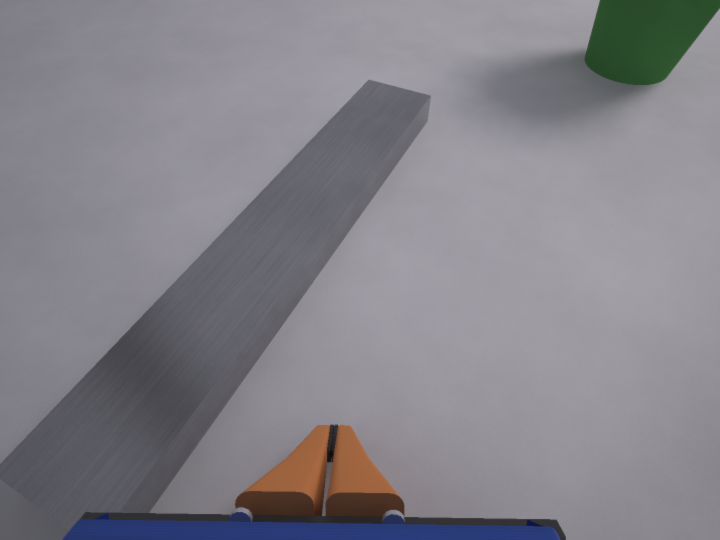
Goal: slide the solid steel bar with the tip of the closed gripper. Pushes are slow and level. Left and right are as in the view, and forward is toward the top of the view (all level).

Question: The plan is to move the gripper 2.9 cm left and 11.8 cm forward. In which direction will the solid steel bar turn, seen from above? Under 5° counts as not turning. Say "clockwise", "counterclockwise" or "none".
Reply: none
